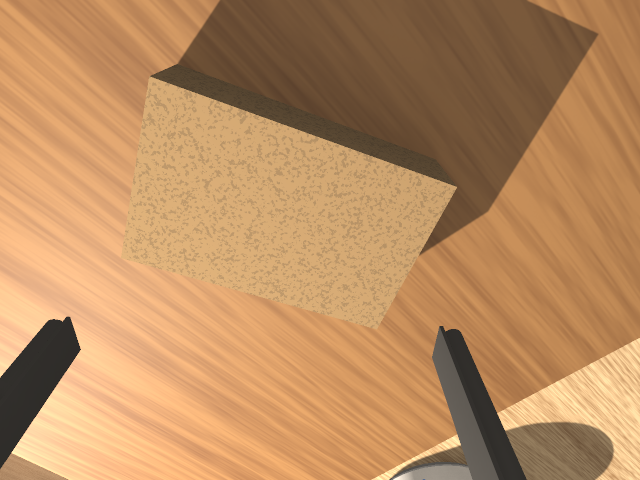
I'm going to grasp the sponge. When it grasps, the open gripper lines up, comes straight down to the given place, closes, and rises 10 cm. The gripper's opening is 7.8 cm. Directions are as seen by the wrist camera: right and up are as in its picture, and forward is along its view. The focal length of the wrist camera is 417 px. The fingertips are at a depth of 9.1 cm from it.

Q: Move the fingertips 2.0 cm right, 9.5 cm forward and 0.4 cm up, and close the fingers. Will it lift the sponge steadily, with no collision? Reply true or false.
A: false

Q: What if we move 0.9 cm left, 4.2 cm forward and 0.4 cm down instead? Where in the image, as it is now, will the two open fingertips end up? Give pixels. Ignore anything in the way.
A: [125, 317] and [371, 323]
